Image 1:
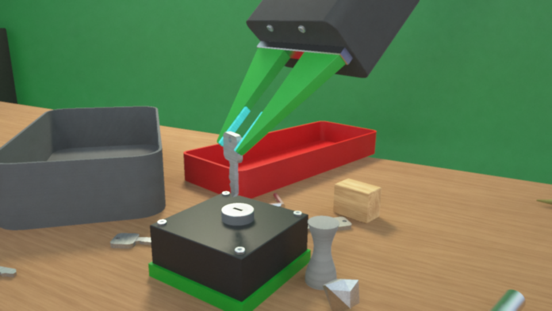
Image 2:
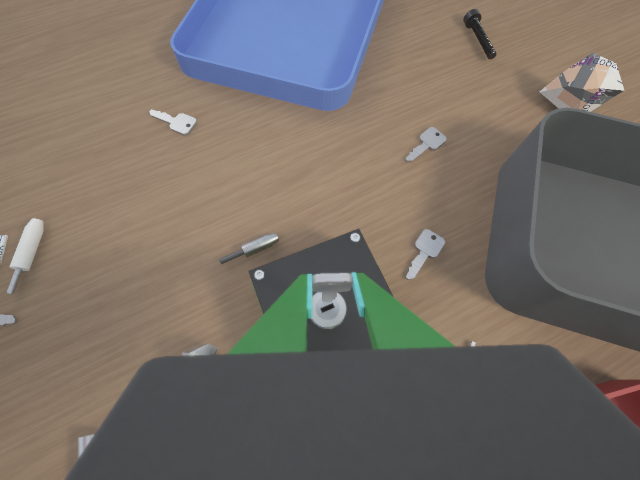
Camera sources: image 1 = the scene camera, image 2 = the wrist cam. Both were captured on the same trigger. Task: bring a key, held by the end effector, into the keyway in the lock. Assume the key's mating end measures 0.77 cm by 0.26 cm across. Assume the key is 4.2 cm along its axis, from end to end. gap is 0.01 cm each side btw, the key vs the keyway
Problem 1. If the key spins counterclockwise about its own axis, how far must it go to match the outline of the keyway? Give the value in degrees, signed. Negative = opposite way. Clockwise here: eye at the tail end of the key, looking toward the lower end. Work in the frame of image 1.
21.0
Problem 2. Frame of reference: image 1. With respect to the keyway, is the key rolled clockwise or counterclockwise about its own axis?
clockwise
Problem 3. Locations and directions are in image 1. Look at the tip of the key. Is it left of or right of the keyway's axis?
left
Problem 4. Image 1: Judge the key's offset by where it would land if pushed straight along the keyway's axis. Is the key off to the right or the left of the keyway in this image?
The left
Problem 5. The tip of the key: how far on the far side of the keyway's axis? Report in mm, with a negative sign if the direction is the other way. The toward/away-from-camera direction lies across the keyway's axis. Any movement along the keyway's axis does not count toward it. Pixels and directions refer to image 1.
-1
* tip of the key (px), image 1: (234, 196)
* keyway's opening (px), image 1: (237, 209)
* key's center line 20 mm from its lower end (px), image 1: (233, 167)
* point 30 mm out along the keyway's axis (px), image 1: (237, 166)
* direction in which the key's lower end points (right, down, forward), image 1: [0.00, 0.96, 0.29]
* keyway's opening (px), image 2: (327, 307)
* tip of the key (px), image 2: (328, 300)
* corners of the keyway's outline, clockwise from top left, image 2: (320, 308), (332, 302), (334, 307), (322, 313)
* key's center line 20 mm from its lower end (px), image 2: (330, 290)
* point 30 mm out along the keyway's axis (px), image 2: (329, 295)
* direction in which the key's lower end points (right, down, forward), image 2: [-0.02, 0.39, 0.92]
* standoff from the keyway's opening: 10 mm
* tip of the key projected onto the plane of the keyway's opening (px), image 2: (328, 303)
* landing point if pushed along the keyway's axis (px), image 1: (234, 209)
